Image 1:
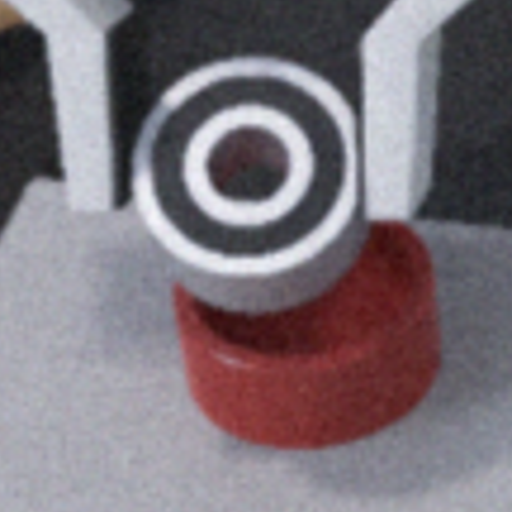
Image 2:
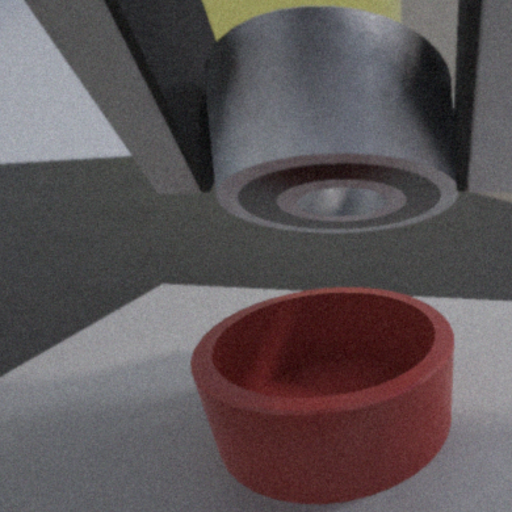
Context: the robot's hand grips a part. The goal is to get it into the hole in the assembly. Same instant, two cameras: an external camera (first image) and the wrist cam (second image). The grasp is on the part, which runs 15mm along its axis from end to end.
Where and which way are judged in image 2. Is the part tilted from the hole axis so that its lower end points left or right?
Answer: left
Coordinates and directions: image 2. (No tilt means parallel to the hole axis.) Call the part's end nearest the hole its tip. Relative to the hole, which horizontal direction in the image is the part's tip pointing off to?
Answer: Left
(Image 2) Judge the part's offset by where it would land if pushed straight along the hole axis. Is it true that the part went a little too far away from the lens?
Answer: Yes
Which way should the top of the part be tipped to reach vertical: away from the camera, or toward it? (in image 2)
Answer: toward
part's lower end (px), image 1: [260, 205]
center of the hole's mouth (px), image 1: [302, 280]
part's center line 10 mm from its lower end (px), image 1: [252, 178]
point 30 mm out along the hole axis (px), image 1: [279, 117]
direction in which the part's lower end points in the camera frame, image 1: [0.02, 0.32, 0.95]
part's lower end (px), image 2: [343, 203]
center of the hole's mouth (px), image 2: [327, 334]
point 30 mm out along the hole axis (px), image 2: [295, 102]
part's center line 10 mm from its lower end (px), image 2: [337, 129]
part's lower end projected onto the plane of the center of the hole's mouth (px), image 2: [355, 320]
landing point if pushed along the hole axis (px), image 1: [274, 301]
